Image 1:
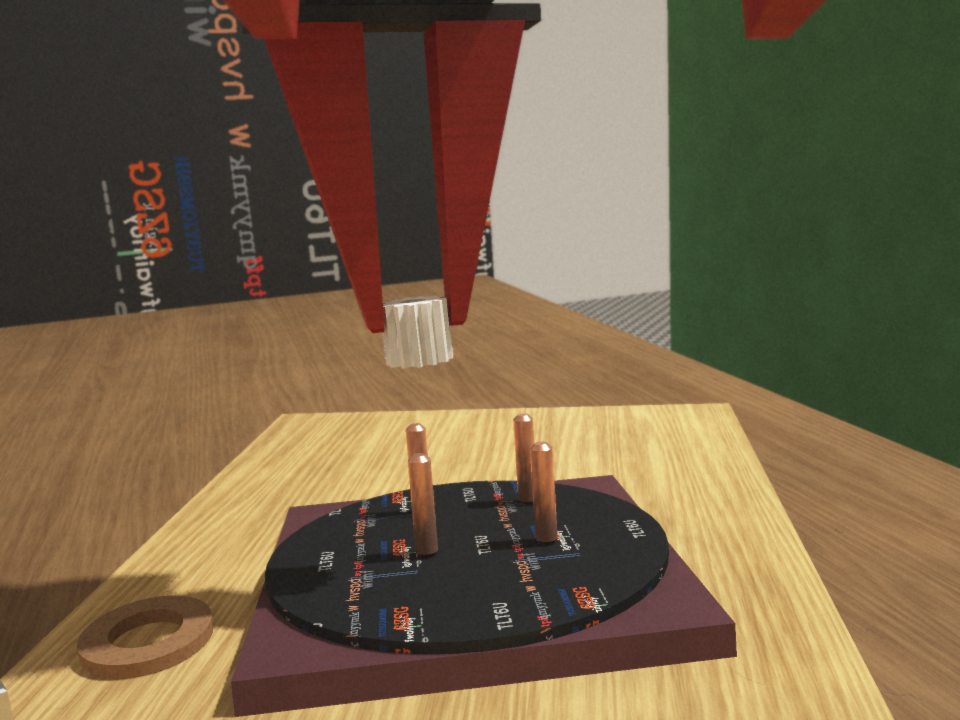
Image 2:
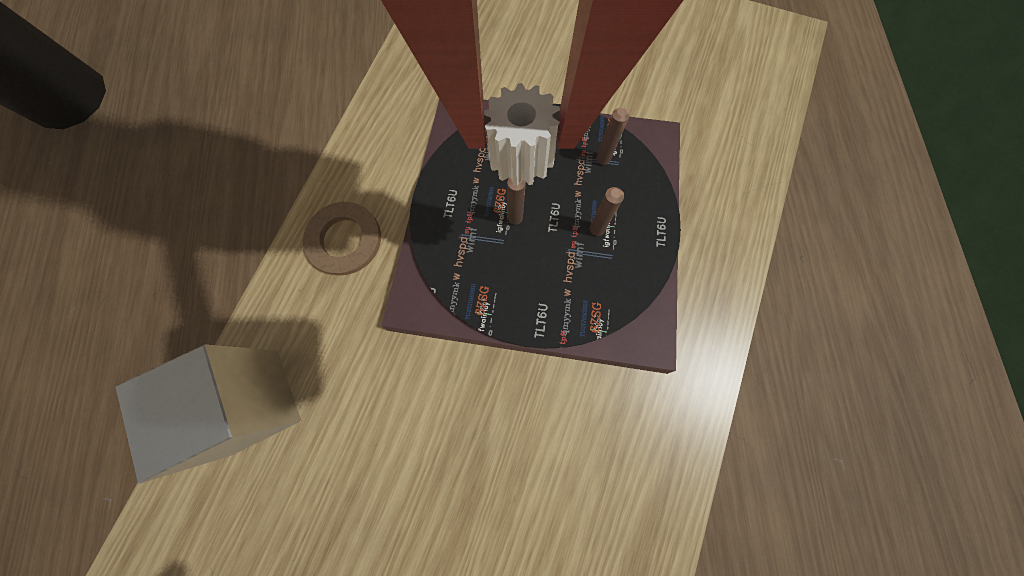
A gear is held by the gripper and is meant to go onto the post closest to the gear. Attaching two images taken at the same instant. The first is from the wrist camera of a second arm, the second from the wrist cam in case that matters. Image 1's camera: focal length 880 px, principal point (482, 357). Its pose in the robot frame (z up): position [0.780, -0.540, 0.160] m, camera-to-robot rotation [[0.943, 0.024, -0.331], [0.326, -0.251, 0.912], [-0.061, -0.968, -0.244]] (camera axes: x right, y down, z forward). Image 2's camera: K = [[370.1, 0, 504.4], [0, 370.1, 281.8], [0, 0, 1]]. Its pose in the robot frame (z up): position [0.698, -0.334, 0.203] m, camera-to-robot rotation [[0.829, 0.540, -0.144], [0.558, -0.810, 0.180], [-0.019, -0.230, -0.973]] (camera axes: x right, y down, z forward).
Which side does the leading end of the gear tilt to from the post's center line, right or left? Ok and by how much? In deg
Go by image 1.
right, 2.0°
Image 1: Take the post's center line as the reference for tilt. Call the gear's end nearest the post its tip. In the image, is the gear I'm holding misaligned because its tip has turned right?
Yes
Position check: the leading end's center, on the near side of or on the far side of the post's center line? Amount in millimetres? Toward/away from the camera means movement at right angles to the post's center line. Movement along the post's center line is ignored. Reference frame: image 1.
near side, 14.4 mm
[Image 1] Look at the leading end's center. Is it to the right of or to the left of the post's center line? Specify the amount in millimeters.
right, 3.2 mm
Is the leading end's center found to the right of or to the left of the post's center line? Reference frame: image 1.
right
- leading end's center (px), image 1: (419, 360)
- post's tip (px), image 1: (418, 454)
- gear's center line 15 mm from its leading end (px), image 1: (414, 317)
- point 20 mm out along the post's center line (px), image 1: (414, 401)
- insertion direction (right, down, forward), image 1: [0.07, 0.98, 0.18]
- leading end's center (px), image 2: (521, 157)
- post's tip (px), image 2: (516, 180)
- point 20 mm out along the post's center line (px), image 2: (517, 152)
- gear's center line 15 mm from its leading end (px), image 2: (521, 127)
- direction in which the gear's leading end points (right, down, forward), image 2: [0.04, 0.29, 0.96]
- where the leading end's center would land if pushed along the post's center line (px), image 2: (518, 209)
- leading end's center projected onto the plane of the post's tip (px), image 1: (428, 465)
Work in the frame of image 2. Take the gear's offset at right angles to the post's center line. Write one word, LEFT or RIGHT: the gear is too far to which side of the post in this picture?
RIGHT
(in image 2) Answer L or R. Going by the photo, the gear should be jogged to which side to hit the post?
L
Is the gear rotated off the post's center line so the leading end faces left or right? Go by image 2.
right
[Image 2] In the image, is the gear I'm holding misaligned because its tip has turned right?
Yes
